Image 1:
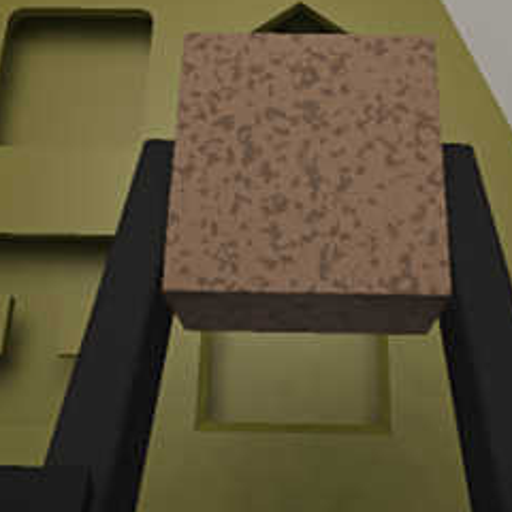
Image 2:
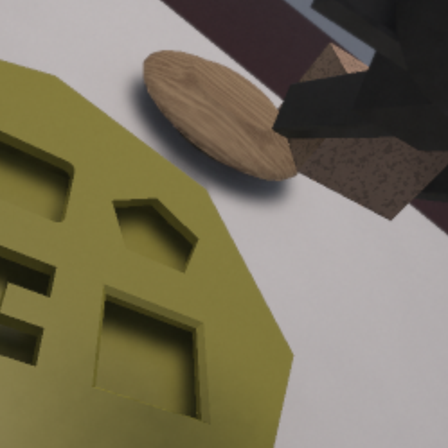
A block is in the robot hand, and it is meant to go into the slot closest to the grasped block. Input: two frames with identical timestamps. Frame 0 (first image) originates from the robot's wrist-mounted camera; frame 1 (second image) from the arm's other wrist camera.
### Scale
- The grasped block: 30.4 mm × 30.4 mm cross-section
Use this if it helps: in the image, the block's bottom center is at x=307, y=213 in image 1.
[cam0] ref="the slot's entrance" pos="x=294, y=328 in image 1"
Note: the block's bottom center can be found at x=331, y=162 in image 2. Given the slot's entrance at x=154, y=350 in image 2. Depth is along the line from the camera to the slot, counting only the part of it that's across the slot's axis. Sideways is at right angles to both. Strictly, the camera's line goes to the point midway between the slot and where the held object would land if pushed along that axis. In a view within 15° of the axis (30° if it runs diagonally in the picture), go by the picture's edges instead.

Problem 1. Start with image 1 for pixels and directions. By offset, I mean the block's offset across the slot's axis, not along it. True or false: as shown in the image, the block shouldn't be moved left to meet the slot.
False
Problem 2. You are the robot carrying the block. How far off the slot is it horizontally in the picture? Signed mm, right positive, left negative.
+2 mm
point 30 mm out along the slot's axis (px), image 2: x=204, y=293
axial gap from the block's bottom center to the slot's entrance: 88 mm
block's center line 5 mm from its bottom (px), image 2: x=343, y=149
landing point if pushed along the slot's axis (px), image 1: x=305, y=332
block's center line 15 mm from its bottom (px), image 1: x=307, y=177
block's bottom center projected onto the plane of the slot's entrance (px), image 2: x=161, y=354
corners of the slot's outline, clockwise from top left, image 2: x=108, y=290, x=199, y=325, x=204, y=417, x=98, y=382
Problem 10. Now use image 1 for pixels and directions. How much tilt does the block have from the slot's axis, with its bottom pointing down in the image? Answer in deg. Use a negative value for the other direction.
0.0
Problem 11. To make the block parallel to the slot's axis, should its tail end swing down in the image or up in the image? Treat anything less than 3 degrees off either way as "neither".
neither
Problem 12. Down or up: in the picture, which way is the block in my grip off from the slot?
down
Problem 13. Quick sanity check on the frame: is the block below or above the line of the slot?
Below
